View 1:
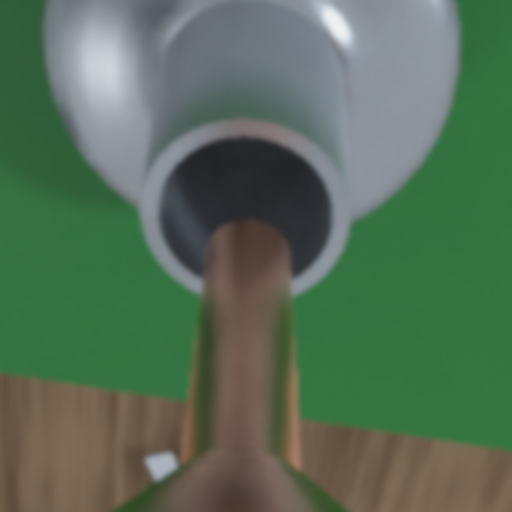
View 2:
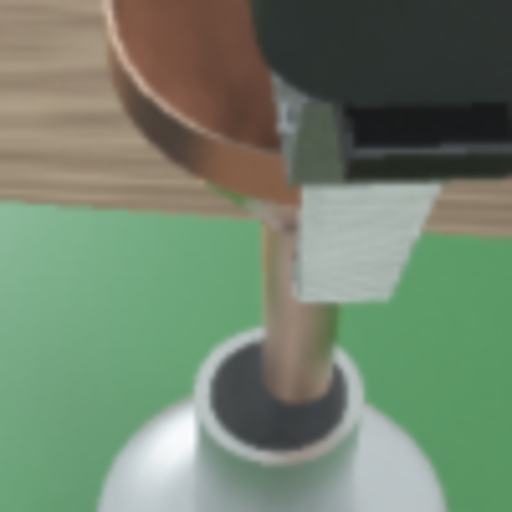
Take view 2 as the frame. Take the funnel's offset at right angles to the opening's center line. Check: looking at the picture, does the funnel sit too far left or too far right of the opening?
Too far right
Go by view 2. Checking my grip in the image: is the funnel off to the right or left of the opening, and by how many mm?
Right, 3.1 mm
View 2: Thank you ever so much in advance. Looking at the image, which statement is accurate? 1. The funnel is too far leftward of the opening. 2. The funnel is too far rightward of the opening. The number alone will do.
2
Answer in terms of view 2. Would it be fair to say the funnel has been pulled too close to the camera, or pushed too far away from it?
pushed
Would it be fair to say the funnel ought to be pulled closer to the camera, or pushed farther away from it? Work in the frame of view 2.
pulled
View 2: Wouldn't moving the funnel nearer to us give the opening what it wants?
Yes
